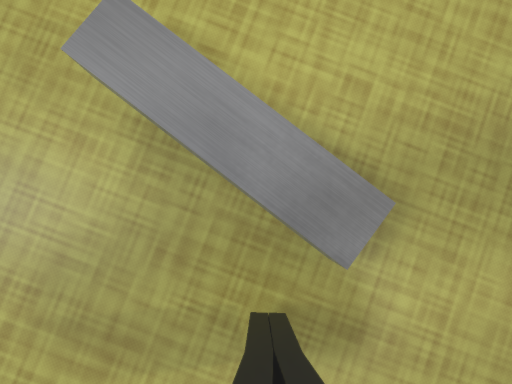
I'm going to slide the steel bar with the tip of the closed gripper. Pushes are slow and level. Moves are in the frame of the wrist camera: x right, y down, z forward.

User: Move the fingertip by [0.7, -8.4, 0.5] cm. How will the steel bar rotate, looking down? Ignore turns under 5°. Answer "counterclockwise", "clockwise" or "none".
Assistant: counterclockwise

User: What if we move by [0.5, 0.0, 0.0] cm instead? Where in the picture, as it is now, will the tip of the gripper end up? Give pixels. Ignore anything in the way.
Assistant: [279, 341]
